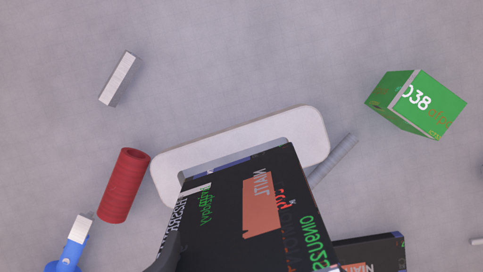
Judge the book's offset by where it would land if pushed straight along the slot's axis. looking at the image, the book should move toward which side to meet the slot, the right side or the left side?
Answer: the left side
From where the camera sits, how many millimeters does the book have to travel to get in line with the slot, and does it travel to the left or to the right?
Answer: 3.5 mm, to the left
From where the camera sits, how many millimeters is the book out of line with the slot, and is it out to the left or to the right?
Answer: 3.5 mm, to the right
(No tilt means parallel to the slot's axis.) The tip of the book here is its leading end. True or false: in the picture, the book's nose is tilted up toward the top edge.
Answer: True
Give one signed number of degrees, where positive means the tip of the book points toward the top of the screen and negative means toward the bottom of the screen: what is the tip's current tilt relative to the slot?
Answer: 10.2
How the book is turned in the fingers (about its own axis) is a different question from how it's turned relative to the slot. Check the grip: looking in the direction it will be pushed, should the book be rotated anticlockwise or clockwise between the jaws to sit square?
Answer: It should be rotated clockwise between the jaws.
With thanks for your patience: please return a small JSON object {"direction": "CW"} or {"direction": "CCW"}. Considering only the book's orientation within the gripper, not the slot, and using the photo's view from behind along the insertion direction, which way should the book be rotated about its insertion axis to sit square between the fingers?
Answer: {"direction": "CW"}
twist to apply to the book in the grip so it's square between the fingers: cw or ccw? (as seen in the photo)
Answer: cw
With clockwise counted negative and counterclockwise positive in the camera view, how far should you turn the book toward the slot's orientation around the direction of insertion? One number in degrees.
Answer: -2.1°
